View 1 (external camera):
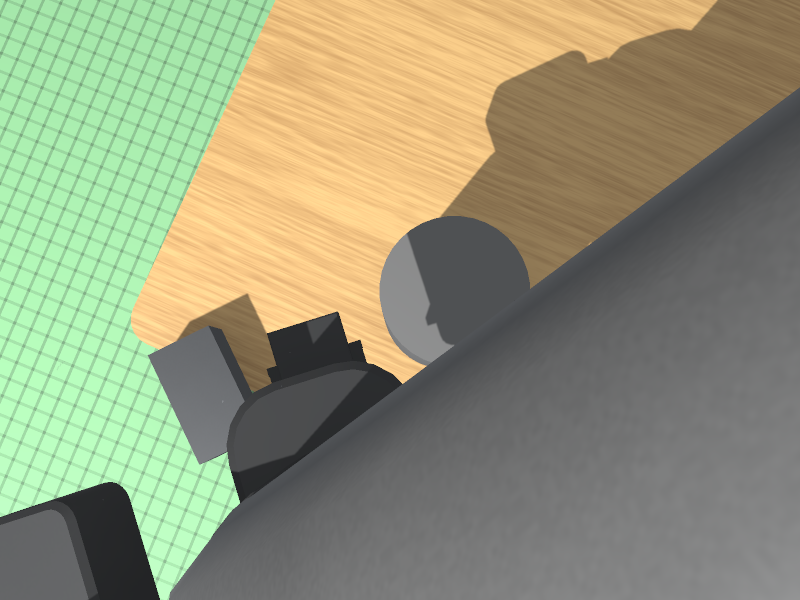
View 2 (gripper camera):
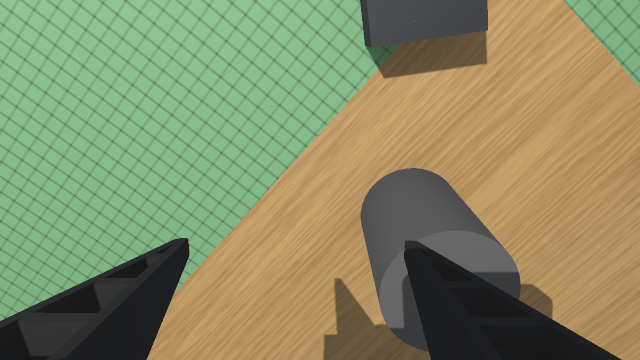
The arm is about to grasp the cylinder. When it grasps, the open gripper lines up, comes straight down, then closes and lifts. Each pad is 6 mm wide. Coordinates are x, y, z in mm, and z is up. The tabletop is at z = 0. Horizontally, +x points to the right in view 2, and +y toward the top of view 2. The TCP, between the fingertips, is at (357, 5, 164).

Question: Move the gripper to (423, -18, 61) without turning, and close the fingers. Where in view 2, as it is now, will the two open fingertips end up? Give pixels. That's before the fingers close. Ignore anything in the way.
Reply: (370, 198) and (490, 199)

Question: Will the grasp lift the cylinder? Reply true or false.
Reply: false

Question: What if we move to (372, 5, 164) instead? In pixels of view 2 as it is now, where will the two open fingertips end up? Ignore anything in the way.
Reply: (240, 246) and (455, 248)

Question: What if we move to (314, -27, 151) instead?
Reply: (85, 314) and (269, 315)

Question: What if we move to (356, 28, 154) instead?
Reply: (190, 162) and (401, 165)

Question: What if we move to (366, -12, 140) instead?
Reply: (238, 260) and (415, 262)
